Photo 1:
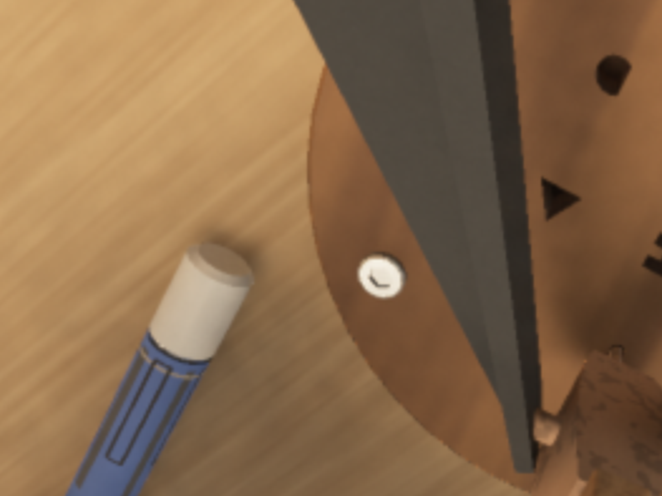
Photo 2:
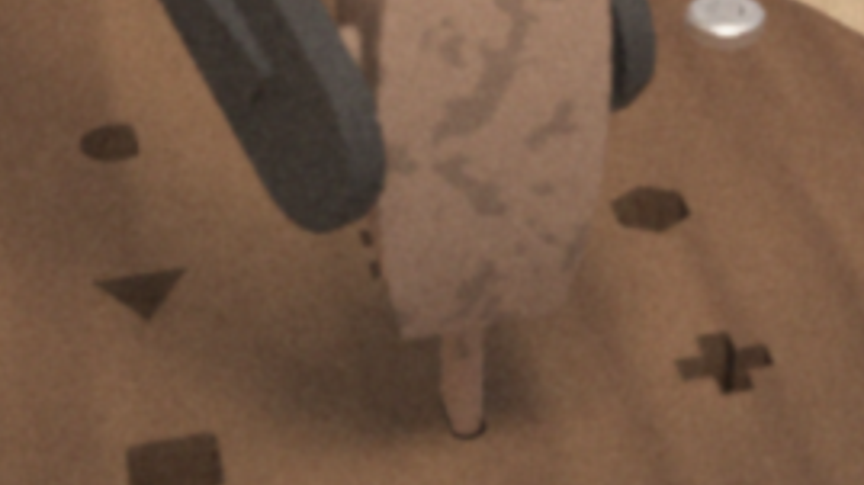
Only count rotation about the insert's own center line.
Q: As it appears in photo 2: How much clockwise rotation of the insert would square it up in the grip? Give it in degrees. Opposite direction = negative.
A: -23

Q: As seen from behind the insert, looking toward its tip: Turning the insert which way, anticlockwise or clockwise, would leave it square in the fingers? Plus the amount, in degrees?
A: 23° anticlockwise

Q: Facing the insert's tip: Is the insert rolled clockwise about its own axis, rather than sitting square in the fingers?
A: no

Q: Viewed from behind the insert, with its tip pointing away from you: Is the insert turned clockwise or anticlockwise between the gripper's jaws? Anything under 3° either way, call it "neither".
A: clockwise
